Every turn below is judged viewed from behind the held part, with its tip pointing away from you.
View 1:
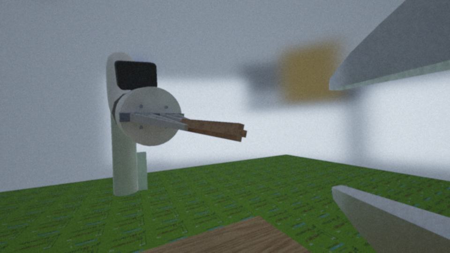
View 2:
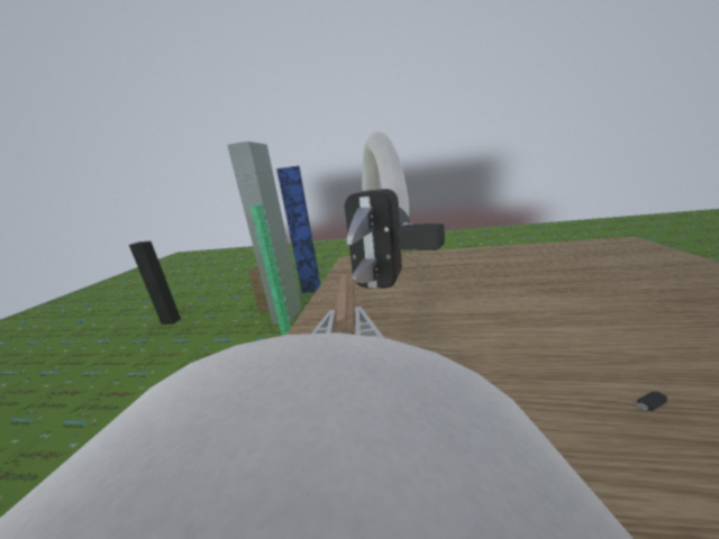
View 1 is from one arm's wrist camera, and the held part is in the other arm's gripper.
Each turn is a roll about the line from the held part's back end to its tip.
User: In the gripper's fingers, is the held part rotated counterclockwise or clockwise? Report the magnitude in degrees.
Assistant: counterclockwise, 13.1°
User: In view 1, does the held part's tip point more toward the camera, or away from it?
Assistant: toward
